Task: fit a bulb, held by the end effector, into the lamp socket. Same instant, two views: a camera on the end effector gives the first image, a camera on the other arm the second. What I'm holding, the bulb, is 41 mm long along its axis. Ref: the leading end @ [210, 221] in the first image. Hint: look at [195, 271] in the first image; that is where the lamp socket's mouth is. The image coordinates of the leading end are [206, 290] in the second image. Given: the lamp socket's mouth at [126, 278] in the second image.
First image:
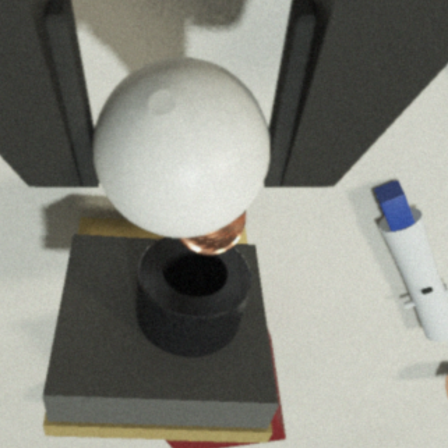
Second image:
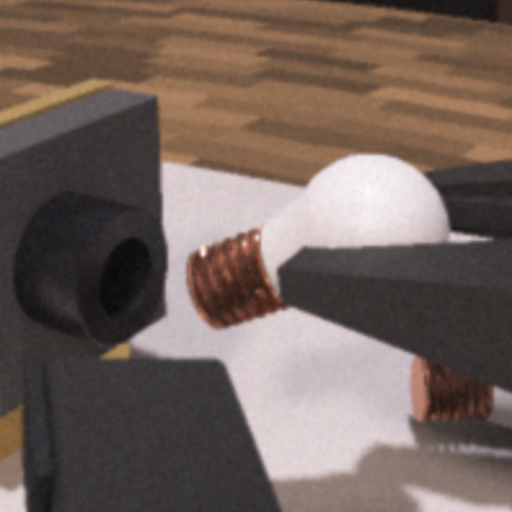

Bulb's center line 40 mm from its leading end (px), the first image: [163, 107]
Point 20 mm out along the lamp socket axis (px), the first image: [206, 202]
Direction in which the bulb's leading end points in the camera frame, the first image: [0.19, 0.26, 0.95]
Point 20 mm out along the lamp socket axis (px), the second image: [222, 307]
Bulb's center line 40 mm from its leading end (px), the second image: [436, 211]
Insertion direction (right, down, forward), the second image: [-0.72, -0.27, 0.64]
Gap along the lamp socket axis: 17.6 mm
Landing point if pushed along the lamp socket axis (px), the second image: [122, 266]
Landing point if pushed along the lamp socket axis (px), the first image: [199, 280]
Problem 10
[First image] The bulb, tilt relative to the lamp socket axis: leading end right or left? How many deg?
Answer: Right, 11°
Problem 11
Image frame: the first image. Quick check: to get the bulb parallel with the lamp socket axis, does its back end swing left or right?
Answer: Right
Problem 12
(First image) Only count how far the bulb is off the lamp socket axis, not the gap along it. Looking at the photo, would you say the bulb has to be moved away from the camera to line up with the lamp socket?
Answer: Yes
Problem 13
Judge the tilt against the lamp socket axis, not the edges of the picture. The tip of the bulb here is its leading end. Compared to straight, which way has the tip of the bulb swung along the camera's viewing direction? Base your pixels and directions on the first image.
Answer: Away from the camera
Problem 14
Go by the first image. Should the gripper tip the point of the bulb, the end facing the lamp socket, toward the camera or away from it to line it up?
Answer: Toward the camera
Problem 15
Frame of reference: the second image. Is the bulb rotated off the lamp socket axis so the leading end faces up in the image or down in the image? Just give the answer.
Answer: Down
